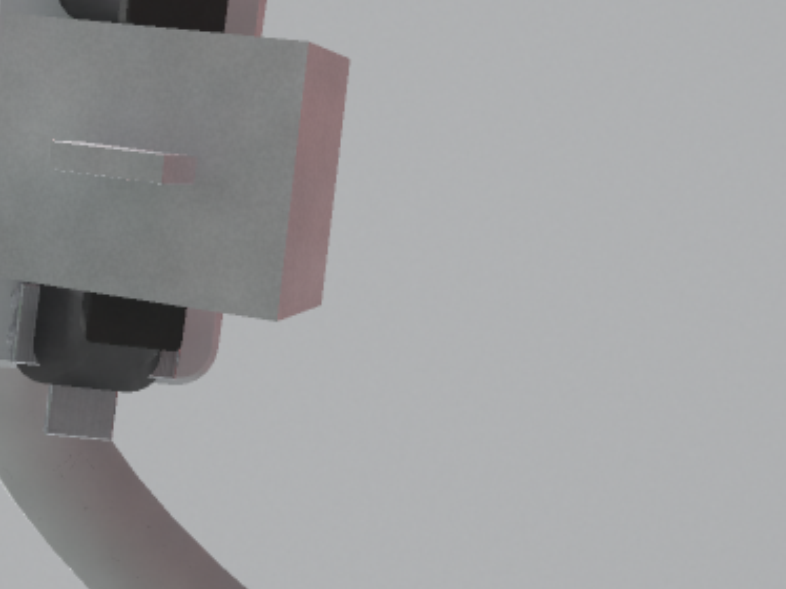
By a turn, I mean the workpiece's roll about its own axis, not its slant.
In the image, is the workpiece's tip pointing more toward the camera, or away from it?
Toward
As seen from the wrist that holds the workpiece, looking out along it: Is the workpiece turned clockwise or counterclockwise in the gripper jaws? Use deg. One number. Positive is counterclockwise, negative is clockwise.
-2
